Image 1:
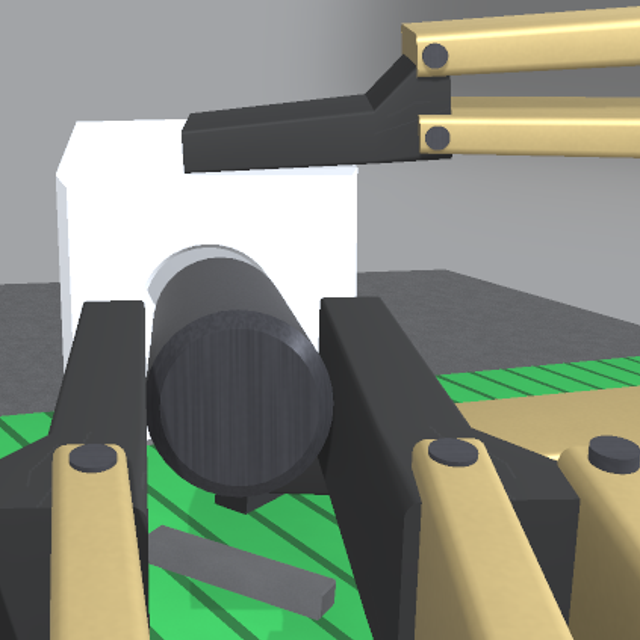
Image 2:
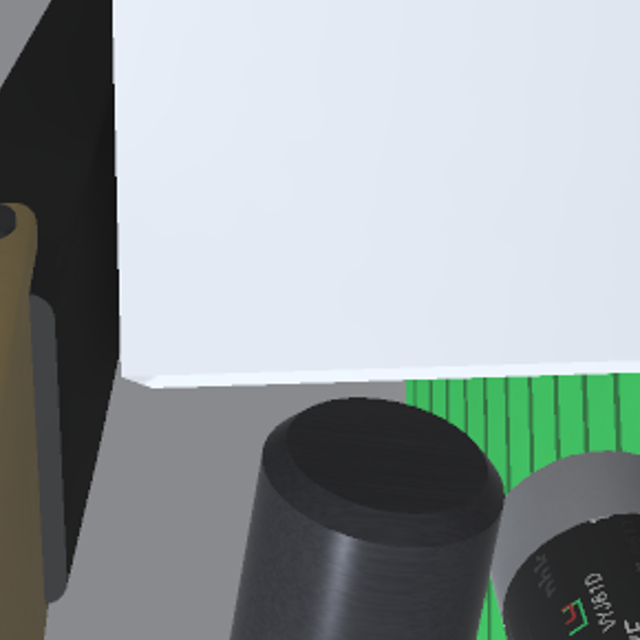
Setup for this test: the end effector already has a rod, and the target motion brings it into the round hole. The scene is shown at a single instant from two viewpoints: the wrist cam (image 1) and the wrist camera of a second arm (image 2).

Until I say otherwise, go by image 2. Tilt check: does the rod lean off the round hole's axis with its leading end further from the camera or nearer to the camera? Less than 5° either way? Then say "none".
none

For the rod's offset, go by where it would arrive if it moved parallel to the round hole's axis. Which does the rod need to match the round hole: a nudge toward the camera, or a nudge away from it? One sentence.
It needs a nudge away from the camera.

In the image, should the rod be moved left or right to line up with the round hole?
Right

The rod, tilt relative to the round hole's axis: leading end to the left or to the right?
Right

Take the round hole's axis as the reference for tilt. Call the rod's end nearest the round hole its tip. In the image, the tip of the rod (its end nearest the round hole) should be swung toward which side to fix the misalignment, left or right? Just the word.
left
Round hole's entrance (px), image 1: (208, 310)
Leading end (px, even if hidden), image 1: (219, 322)
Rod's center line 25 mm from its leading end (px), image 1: (226, 349)
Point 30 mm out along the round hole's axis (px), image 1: (217, 367)
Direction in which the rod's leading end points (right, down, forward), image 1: [0.02, -0.03, 1.00]
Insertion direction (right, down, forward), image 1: [0.00, -0.19, 0.98]
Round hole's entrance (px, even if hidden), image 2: (440, 235)
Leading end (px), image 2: (387, 452)
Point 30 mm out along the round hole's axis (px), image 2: (437, 527)
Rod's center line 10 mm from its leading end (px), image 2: (369, 546)
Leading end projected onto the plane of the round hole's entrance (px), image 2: (388, 240)
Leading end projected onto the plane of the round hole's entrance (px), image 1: (213, 285)

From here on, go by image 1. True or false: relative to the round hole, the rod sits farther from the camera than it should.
False
